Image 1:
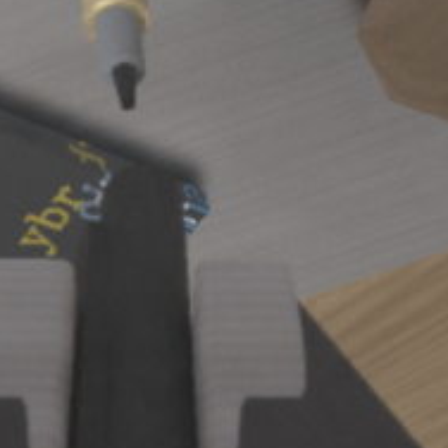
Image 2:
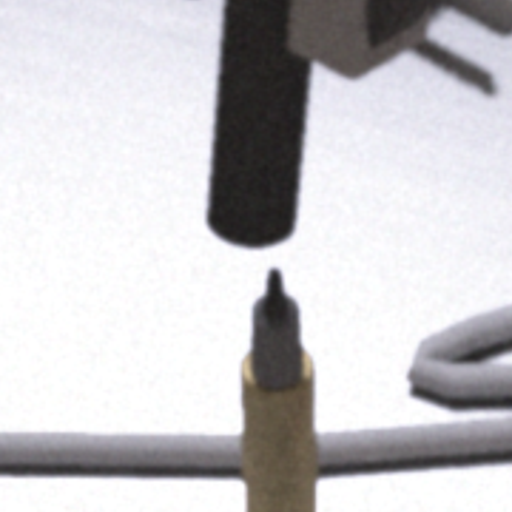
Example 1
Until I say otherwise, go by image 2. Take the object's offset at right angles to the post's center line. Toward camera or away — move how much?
4 mm away from the camera.

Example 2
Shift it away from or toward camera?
Away

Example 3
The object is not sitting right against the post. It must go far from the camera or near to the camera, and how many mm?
Far from the camera, by 4 mm.

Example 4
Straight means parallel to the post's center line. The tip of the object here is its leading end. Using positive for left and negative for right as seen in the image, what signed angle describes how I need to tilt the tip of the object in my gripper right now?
-6°

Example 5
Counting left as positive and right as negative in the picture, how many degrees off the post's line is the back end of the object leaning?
-6°

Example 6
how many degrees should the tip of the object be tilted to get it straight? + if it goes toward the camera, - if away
-15°

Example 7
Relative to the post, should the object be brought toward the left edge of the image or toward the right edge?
It should be brought toward the right edge.

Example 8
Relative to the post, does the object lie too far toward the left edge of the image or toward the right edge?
It lies too far toward the left edge.

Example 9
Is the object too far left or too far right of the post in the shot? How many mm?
Left, 2 mm
